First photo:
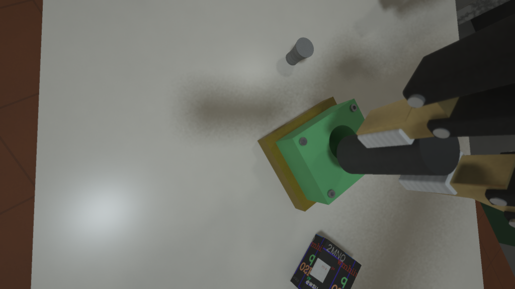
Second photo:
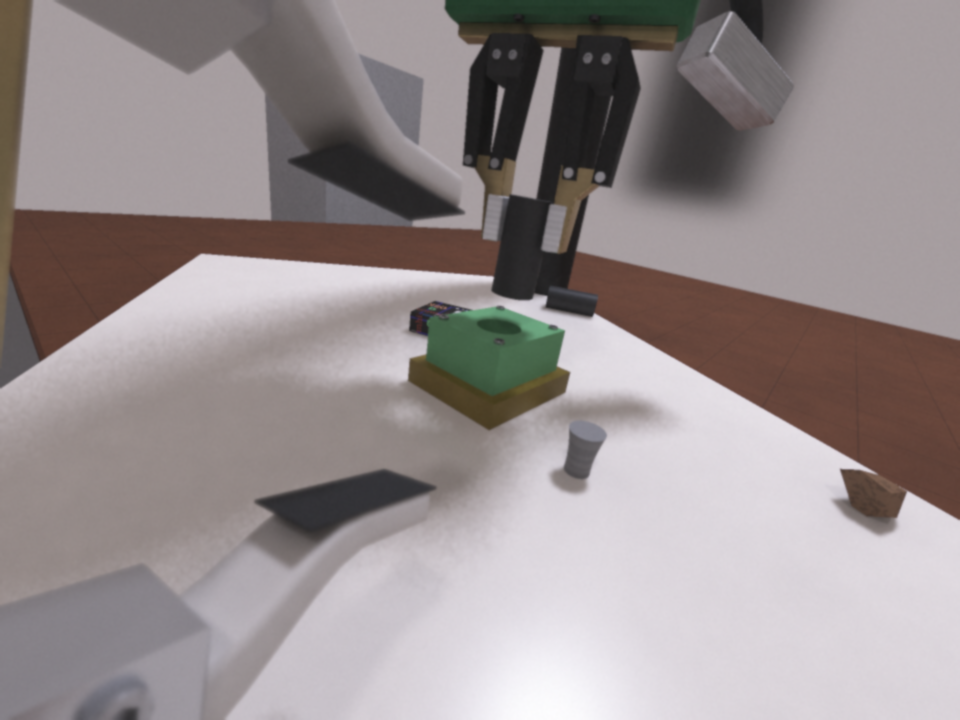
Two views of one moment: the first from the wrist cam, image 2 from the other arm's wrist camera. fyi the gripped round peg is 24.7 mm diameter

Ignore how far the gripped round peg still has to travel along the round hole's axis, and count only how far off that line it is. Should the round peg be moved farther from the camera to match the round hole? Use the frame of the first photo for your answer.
Yes

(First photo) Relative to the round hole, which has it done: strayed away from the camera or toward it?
toward

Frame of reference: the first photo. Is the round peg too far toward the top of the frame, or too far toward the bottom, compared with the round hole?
Too far toward the bottom

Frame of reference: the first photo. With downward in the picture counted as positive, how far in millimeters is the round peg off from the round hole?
+8.3 mm

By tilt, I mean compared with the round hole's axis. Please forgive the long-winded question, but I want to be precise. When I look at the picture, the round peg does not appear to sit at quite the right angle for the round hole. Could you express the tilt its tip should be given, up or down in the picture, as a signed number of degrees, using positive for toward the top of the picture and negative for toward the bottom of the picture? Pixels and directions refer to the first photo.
+2°

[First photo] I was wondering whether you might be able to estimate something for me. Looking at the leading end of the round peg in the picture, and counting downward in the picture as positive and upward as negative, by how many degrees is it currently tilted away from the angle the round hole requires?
+2°

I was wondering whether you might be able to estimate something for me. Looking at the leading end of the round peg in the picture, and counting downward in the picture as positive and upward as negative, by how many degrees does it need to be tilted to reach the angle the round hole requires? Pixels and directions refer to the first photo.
-2°
